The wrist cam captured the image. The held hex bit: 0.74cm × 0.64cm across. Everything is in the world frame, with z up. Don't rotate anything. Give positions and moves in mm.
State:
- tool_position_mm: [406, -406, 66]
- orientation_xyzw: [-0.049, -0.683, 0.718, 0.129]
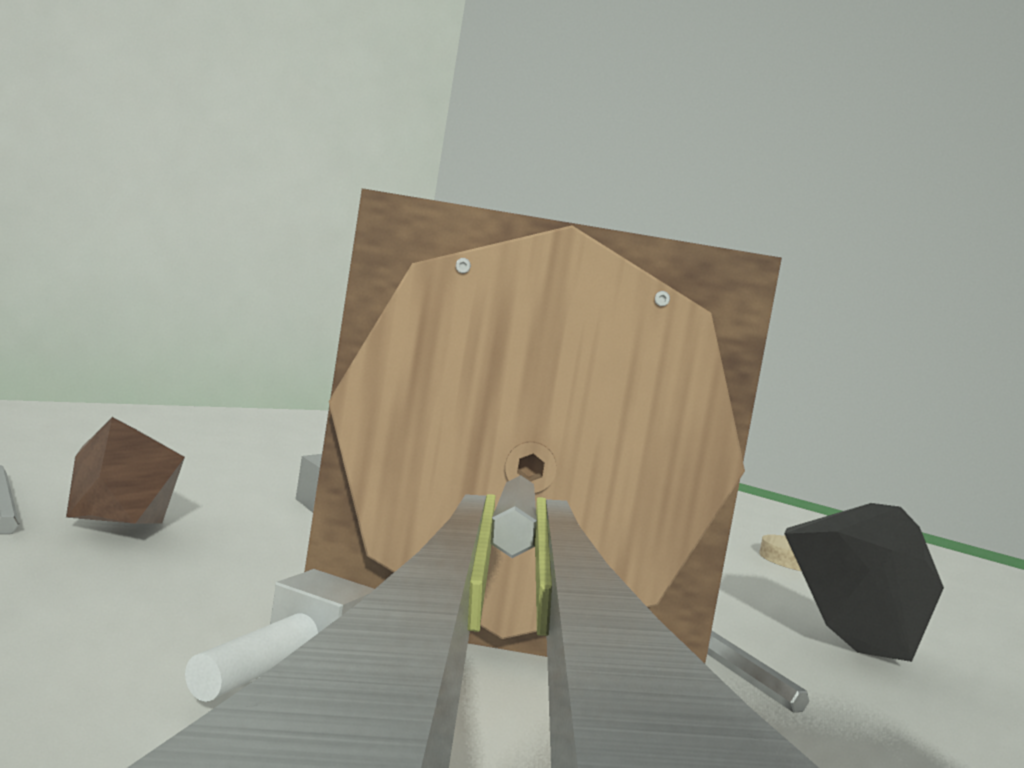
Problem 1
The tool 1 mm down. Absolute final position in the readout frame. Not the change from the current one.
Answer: [406, -406, 65]
